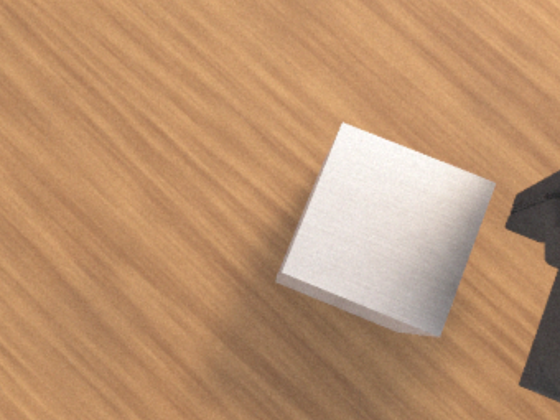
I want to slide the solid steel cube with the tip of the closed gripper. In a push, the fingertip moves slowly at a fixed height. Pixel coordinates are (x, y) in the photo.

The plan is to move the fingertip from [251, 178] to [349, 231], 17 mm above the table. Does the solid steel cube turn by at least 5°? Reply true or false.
false

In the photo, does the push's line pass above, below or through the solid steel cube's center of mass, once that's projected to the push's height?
Through it
